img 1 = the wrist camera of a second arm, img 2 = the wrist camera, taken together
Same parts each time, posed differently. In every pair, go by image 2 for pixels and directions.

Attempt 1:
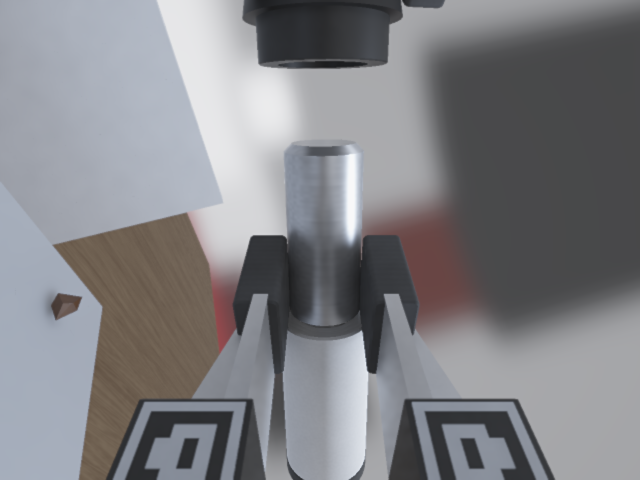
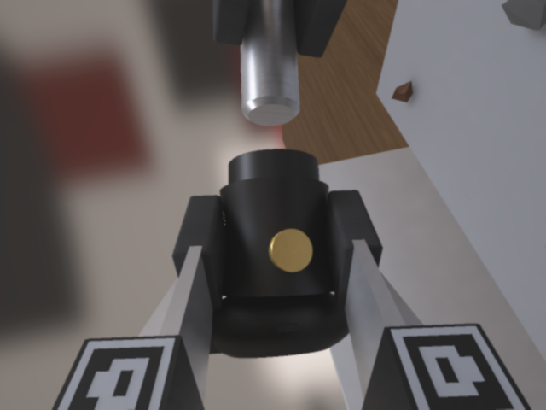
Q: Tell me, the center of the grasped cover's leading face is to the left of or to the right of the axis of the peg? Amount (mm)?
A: 0.0 mm
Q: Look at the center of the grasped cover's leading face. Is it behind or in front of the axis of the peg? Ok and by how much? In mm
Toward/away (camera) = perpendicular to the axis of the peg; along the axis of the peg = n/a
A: 0.0 mm
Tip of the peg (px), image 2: (271, 115)
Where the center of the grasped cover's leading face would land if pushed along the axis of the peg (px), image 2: (271, 115)

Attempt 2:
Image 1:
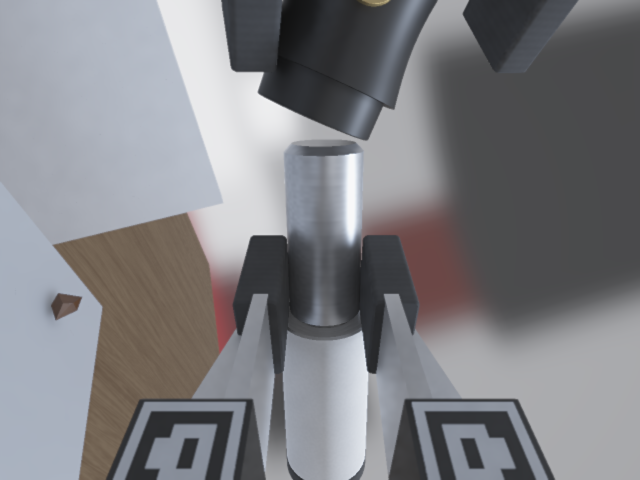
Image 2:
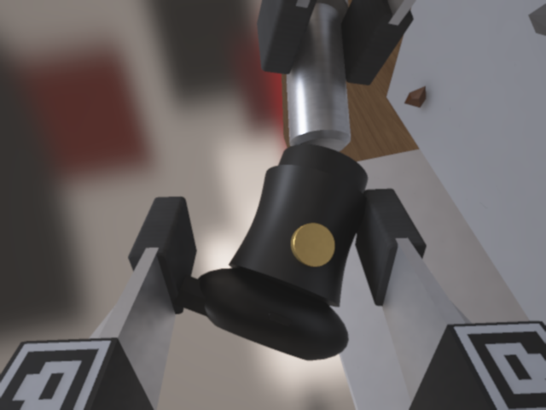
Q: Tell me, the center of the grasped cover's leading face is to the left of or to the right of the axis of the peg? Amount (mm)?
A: 0.8 mm right
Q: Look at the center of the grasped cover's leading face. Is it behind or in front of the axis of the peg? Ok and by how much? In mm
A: 4.3 mm behind
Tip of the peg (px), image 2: (320, 147)
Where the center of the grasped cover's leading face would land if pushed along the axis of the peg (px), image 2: (322, 152)

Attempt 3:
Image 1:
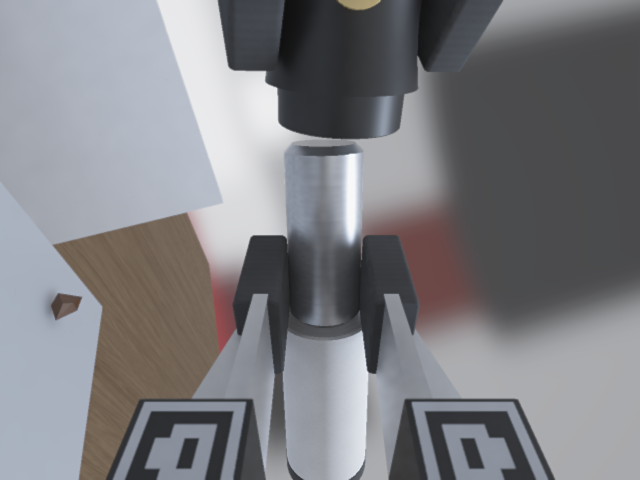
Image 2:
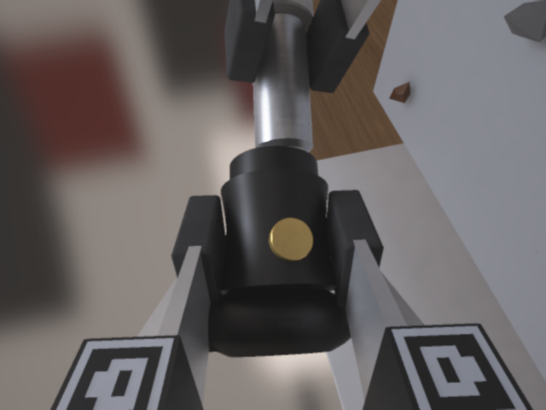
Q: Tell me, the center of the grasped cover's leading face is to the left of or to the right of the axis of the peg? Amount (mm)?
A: 4.0 mm left
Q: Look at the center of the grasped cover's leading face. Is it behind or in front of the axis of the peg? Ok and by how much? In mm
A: 0.4 mm in front
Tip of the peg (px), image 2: (284, 154)
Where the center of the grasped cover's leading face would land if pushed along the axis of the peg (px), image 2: (272, 154)

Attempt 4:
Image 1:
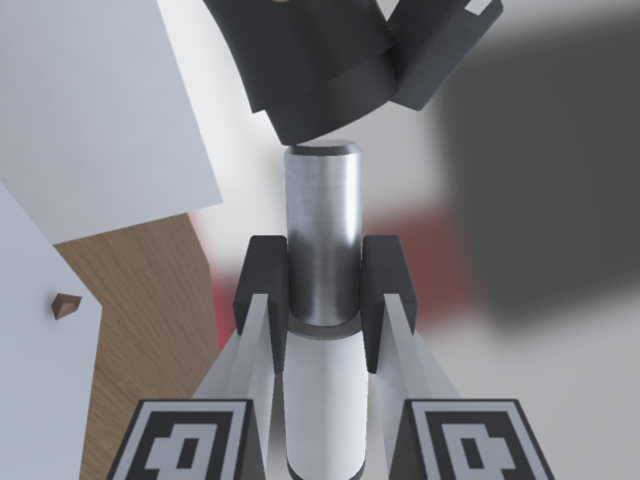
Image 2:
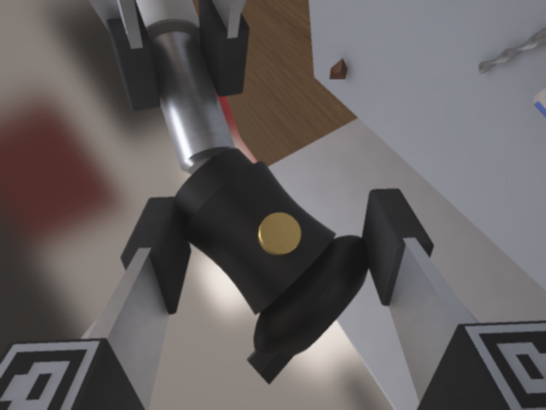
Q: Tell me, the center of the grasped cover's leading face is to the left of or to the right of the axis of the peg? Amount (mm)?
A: 3.0 mm left
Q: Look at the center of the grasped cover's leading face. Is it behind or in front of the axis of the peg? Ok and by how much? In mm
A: 4.1 mm in front
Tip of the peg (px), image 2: (211, 165)
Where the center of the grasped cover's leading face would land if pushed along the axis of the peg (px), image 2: (201, 164)

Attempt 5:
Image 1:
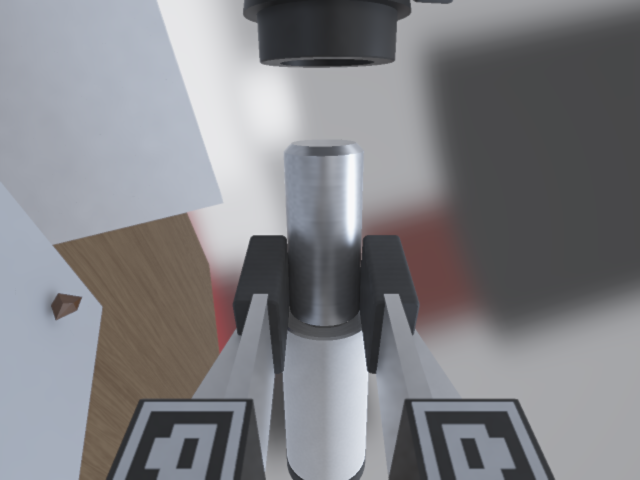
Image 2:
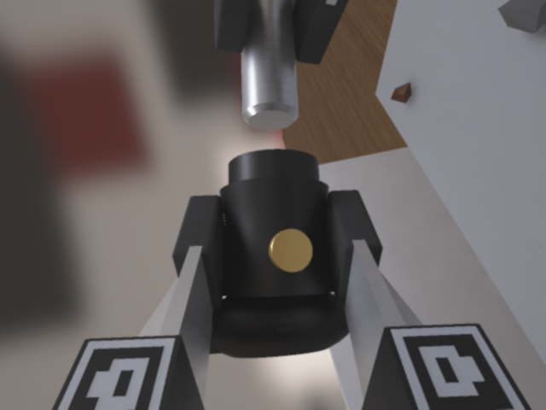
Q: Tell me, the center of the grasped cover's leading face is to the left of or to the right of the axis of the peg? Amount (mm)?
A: 0.2 mm right
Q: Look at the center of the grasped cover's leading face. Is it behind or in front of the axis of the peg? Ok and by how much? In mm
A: 4.4 mm in front
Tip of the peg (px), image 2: (270, 121)
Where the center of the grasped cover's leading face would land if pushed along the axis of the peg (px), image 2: (271, 115)
